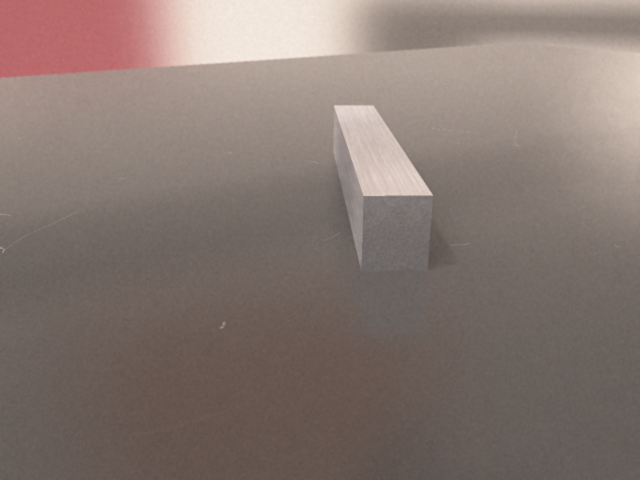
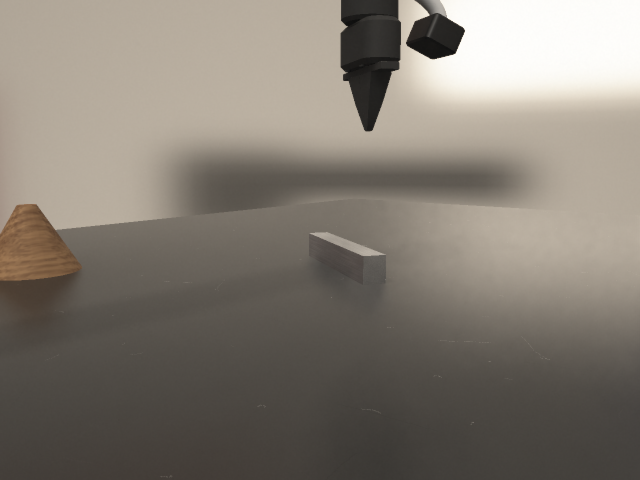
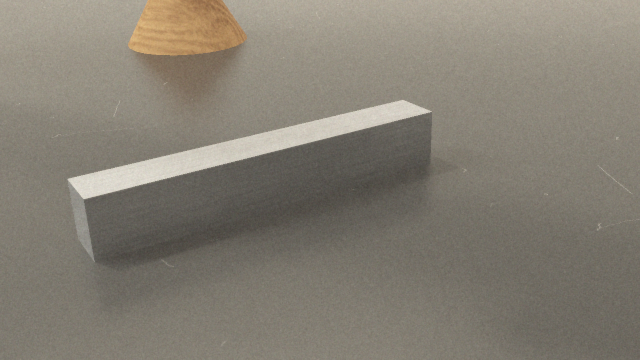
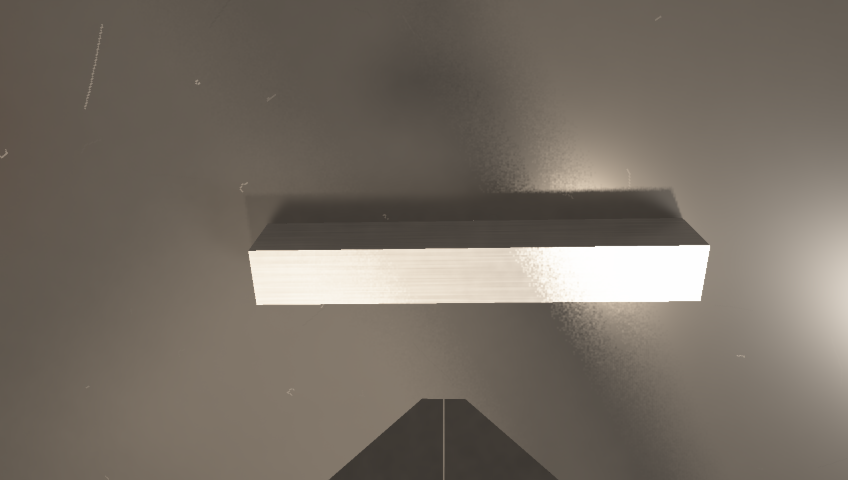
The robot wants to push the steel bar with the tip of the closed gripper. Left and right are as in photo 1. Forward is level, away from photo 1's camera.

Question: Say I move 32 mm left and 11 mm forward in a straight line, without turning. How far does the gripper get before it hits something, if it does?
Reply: All the way
